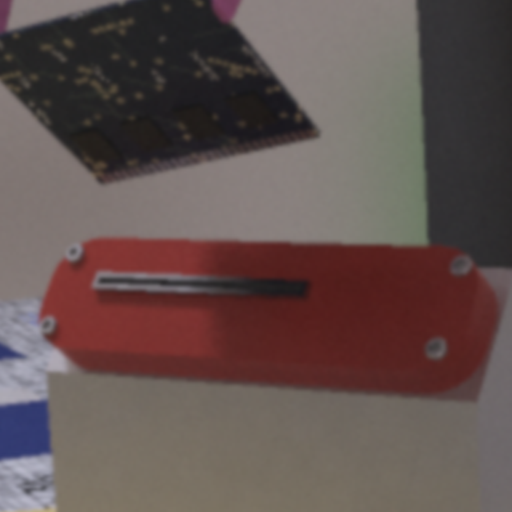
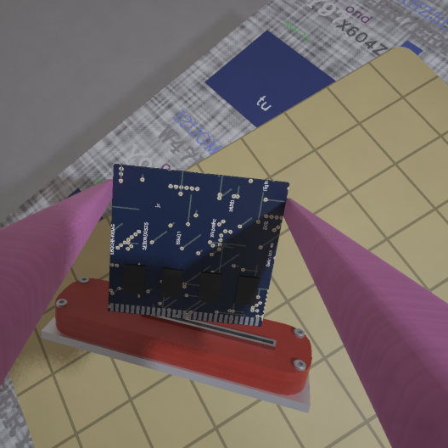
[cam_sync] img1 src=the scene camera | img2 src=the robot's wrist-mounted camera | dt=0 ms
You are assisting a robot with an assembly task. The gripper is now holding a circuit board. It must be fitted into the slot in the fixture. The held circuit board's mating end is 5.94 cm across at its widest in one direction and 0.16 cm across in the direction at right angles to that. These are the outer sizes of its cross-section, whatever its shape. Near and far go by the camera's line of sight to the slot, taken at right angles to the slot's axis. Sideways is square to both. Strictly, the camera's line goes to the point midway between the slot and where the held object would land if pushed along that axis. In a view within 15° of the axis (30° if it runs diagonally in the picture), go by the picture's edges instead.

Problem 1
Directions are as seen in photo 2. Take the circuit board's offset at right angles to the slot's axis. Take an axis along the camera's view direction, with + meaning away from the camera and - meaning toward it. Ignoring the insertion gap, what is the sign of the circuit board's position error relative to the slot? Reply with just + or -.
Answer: -
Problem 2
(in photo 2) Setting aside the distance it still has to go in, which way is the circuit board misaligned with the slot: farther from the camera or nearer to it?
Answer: Nearer
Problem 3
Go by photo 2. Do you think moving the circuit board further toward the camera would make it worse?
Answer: Yes
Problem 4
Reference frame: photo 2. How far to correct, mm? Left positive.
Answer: -10 mm
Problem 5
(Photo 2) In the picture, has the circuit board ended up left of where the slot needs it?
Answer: Yes
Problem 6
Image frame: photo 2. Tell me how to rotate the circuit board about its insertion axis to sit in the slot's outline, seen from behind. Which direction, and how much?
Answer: Clockwise, 13 degrees
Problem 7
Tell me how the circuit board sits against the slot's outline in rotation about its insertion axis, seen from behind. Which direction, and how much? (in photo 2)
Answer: Counterclockwise, 13 degrees
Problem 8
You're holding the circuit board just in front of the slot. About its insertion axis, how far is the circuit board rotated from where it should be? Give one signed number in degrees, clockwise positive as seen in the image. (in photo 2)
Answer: -13°
